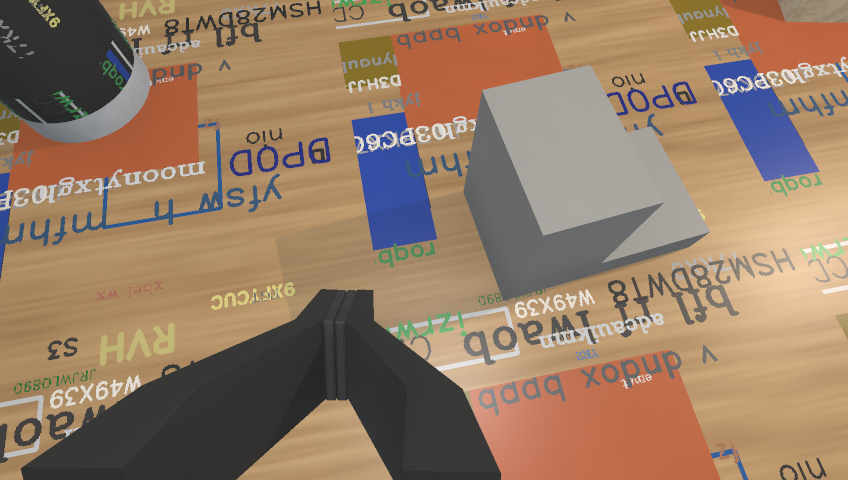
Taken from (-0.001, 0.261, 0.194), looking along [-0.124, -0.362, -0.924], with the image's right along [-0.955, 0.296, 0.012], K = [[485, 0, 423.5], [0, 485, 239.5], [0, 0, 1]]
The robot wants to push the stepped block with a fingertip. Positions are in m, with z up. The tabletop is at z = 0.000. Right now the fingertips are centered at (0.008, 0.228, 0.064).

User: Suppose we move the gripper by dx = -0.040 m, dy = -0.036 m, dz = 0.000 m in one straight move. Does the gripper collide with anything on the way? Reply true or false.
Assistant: false

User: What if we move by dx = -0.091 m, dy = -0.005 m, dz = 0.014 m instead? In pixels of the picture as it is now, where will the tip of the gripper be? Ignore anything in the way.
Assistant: (665, 199)

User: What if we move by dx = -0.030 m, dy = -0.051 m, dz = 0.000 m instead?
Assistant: (403, 143)

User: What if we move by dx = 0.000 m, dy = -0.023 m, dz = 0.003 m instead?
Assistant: (326, 244)

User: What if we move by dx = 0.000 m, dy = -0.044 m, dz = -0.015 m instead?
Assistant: (322, 208)

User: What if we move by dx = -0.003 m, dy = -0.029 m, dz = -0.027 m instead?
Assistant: (345, 260)

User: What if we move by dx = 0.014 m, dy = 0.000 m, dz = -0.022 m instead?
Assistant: (312, 354)

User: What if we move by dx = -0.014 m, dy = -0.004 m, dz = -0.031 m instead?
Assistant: (397, 320)

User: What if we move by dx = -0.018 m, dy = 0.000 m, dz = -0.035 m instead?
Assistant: (414, 331)
